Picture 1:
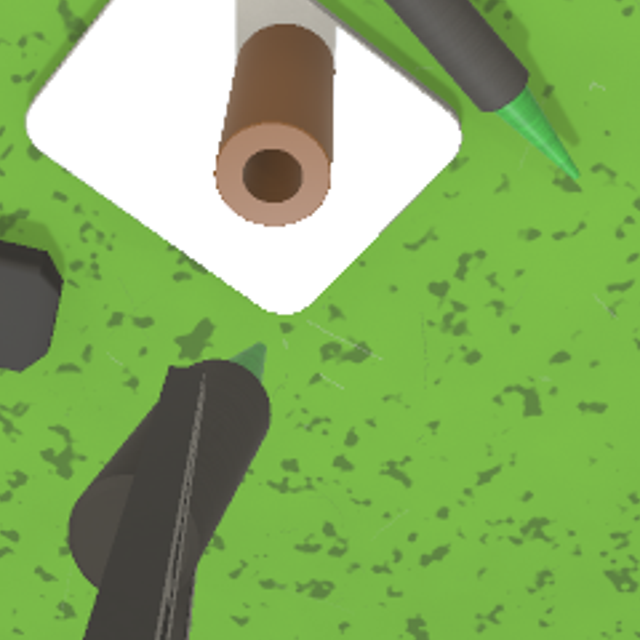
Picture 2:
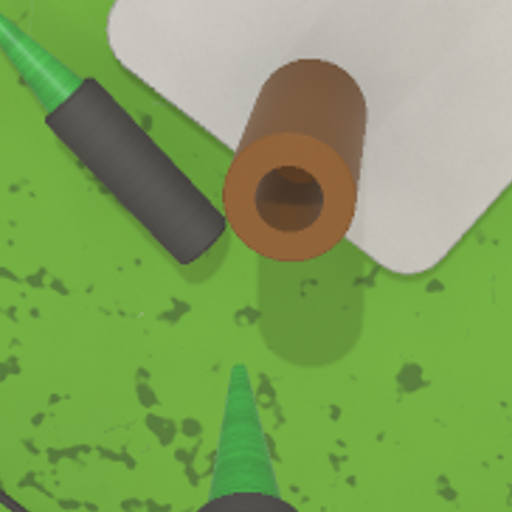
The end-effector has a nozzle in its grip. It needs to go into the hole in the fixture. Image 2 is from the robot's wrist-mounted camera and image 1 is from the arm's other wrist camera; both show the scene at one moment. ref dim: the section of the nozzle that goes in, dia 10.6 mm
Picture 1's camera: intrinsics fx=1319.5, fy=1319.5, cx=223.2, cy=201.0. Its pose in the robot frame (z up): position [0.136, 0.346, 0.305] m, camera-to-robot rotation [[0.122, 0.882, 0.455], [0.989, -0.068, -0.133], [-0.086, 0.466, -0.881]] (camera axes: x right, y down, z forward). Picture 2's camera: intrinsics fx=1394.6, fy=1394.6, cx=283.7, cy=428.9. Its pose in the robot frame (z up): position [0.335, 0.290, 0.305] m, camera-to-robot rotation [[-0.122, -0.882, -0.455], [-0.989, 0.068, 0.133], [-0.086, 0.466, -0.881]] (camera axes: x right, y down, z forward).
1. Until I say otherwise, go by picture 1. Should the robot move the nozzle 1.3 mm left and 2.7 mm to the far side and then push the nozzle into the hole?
No. Swing the nozzle's rear end 9° right and 17° to the far side, pivoting on its tip. Then make that move, and guide it straight in.
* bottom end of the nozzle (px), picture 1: (259,348)
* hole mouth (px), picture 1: (272,176)
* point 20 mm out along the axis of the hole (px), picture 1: (267,222)
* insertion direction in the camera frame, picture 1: [0.09, -0.47, 0.88]
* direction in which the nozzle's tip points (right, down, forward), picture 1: [0.21, -0.18, 0.96]
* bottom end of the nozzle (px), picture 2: (239,369)
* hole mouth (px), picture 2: (289,199)
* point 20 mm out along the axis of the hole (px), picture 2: (279,237)
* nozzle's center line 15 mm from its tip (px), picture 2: (242,445)
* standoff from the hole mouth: 66.5 mm
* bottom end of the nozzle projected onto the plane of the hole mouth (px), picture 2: (280,213)
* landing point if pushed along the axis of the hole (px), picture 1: (280,165)
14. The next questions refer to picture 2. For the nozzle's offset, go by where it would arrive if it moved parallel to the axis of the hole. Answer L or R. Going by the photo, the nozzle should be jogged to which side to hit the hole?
R
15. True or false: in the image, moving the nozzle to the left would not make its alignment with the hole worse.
False
